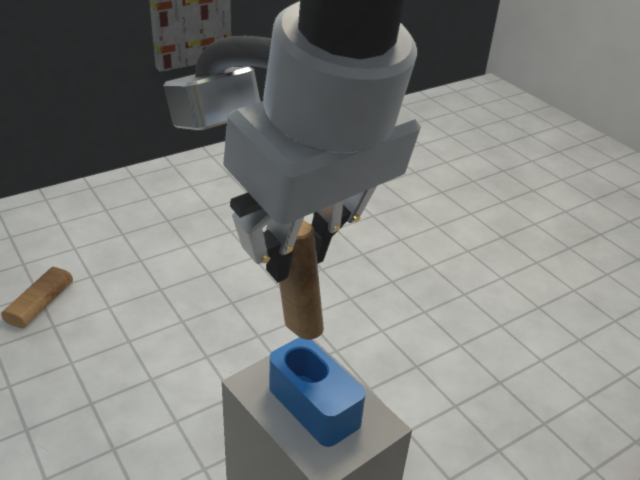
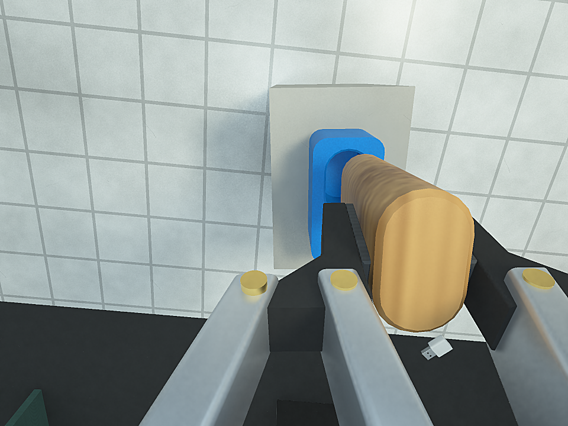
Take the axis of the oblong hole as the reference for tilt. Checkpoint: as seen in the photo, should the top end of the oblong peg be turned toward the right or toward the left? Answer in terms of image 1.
right
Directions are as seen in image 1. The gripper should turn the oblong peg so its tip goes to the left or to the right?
So the tip goes to the left.
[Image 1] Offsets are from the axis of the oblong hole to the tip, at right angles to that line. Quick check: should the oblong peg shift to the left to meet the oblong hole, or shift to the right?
It should shift to the right.
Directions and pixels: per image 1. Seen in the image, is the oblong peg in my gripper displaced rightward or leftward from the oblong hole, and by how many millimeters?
Leftward, 2.4 mm
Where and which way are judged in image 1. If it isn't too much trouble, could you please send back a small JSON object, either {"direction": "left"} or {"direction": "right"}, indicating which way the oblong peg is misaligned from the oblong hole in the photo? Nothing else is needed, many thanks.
{"direction": "left"}
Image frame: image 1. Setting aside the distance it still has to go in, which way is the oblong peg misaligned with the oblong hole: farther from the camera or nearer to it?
Farther
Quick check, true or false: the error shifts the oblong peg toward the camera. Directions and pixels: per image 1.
False
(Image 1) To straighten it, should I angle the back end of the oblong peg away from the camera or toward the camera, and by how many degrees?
Toward the camera, 3 degrees
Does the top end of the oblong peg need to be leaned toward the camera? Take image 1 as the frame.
Yes
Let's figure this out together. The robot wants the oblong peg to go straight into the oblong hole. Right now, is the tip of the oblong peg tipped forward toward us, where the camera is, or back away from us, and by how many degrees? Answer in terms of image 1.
Forward toward us, 3 degrees.
